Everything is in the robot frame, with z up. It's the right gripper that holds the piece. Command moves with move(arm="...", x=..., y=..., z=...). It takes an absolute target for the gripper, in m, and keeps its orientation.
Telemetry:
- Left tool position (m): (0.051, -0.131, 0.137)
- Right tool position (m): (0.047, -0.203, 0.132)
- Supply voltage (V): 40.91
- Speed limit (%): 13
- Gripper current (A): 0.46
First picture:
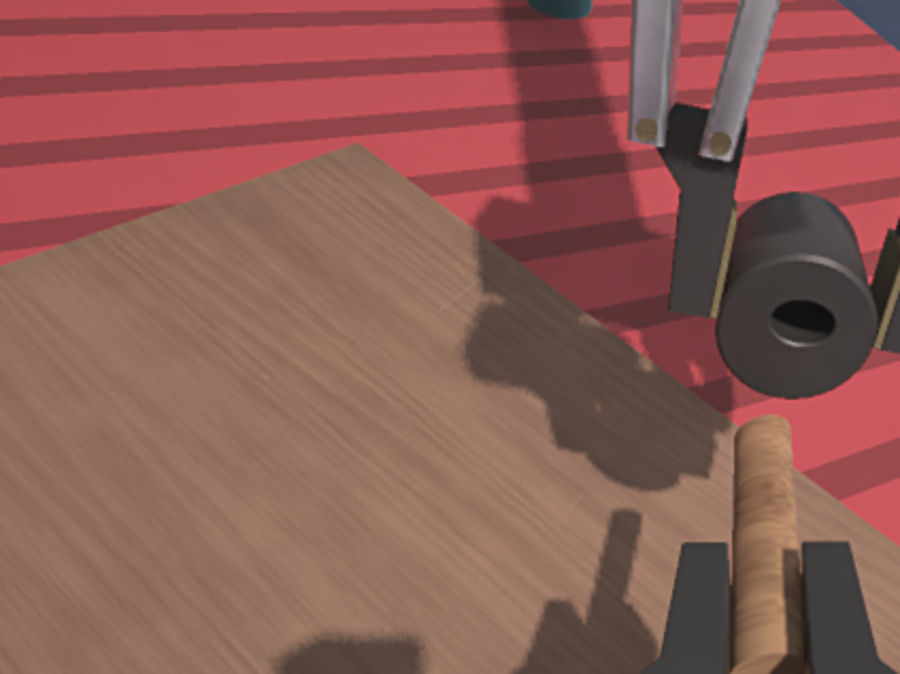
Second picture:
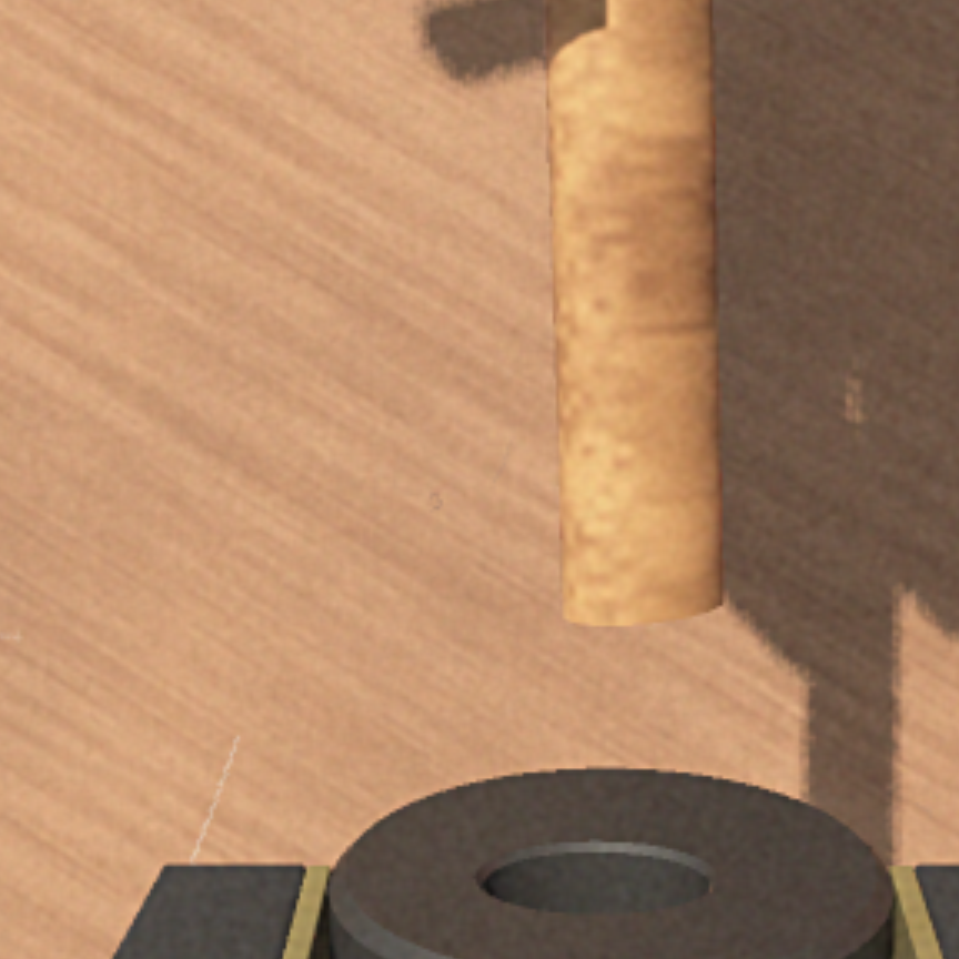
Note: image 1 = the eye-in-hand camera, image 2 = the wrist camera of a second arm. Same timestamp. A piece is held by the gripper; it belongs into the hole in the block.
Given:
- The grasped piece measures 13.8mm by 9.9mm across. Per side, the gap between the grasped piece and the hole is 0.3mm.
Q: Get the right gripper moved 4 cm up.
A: move(arm="right", x=0.047, y=-0.203, z=0.172)
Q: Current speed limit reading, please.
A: 13%
